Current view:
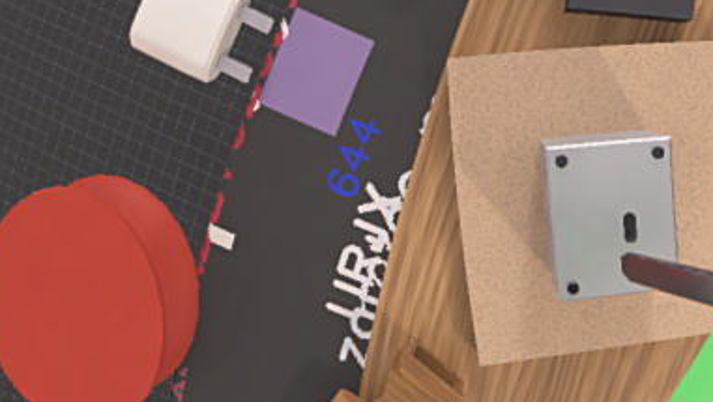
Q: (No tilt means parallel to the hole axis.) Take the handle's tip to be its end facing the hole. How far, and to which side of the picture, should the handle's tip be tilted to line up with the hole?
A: 29° to the right
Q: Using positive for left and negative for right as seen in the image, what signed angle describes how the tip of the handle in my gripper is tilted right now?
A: 29°
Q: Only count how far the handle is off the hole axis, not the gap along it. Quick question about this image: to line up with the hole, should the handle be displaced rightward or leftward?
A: It should be displaced rightward.
